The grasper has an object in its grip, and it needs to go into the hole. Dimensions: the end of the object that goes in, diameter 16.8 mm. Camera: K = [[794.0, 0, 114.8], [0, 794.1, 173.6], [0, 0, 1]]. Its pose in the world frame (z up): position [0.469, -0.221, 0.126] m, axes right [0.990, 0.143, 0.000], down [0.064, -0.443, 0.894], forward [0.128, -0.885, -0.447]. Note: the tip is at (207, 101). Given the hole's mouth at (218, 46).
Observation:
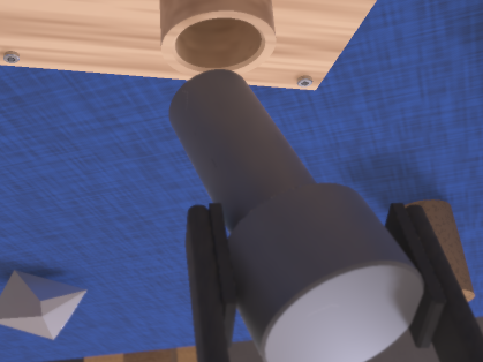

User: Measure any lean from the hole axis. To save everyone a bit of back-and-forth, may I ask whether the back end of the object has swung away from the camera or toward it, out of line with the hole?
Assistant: Toward
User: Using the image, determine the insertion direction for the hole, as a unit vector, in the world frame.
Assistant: [0.00, 0.00, -1.00]
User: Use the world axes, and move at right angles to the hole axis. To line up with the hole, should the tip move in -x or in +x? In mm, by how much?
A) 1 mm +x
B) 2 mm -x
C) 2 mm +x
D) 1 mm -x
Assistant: C
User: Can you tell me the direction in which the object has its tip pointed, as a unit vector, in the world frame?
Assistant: [-0.21, -0.40, -0.89]
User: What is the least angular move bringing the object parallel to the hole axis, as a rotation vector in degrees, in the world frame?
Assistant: [24, -13, 0]
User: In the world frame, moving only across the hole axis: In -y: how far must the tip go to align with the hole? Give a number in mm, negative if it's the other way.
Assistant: -3
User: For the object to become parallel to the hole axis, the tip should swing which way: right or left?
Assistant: right
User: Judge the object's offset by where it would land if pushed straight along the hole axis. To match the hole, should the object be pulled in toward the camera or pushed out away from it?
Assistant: Pulled in
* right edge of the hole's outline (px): (261, 43)
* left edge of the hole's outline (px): (175, 50)
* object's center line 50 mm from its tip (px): (322, 289)
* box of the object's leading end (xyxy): [172, 71, 240, 130]
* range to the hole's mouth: 16.2 cm
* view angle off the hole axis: 55°
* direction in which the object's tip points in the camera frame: [-0.27, -0.64, 0.72]
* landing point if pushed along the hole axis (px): (204, 55)
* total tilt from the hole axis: 27°
